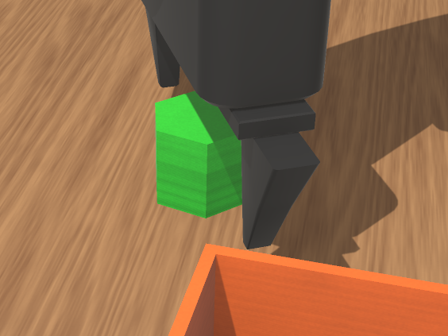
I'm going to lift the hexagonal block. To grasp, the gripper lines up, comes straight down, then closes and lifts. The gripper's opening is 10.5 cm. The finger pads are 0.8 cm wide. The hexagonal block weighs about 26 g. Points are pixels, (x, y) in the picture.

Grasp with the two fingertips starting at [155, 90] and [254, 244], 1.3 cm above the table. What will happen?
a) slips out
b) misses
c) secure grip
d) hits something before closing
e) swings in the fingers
c
